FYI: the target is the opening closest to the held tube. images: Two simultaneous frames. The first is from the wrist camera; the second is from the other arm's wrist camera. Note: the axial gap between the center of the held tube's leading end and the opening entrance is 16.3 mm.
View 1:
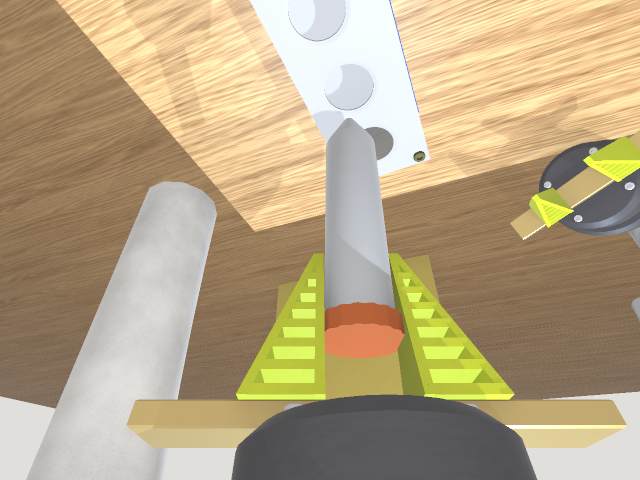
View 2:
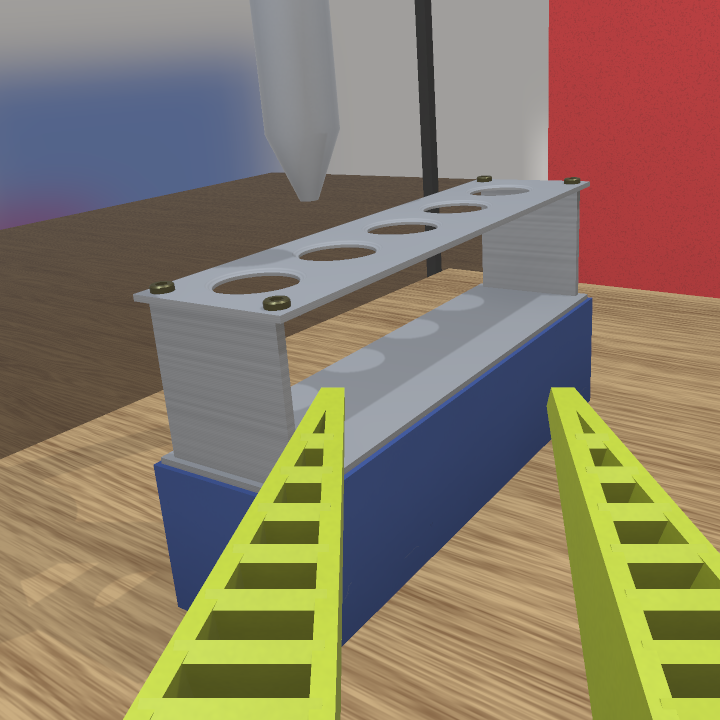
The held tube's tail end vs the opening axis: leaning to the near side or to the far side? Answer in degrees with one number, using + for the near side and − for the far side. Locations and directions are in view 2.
-1
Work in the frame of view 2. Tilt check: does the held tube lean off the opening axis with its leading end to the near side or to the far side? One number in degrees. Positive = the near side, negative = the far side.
1
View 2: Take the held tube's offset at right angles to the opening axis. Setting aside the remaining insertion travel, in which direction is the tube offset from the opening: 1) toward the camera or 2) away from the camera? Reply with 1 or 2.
1
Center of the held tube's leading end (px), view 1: (349, 122)
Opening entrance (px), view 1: (349, 89)
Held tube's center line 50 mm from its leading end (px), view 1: (353, 198)
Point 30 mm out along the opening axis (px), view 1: (352, 125)
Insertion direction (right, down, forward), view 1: [0.00, -0.79, 0.61]
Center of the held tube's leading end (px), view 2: (309, 200)
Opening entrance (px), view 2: (337, 250)
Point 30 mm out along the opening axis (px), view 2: (328, 149)
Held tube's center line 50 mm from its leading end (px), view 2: (291, 17)
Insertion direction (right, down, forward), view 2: [0.07, 0.94, 0.34]
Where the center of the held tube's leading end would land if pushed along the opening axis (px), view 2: (314, 254)
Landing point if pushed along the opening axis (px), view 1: (347, 104)
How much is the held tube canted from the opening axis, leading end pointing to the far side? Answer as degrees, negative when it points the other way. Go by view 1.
0
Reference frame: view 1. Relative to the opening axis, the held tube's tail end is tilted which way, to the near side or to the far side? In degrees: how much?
0 degrees
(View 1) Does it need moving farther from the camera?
No.
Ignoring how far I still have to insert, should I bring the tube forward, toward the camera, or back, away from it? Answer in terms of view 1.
I should bring it forward.
